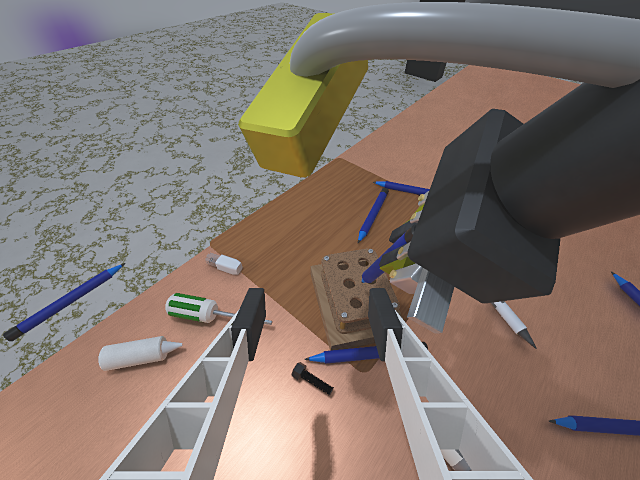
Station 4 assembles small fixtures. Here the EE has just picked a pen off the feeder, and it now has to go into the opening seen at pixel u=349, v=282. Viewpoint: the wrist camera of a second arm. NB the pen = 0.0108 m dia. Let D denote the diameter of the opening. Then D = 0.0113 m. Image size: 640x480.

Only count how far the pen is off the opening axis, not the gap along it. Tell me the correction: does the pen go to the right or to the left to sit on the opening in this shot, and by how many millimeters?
To the left, 11.0 millimeters
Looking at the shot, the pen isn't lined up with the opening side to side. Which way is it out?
Right
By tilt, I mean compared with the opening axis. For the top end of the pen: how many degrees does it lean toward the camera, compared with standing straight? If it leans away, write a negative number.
+17.5°
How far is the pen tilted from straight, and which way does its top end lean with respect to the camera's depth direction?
17.5 degrees, top end toward the camera
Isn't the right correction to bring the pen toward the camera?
No
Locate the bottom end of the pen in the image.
(361, 282)
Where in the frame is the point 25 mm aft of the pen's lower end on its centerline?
(370, 274)
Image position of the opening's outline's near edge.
(348, 287)
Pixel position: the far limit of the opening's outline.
(350, 278)
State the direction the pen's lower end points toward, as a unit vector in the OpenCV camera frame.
[-0.16, 0.38, 0.91]
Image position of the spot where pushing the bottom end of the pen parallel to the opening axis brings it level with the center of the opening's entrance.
(359, 292)
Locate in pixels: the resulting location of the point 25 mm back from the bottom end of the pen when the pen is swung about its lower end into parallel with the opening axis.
(365, 265)
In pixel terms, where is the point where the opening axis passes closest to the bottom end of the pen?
(351, 272)
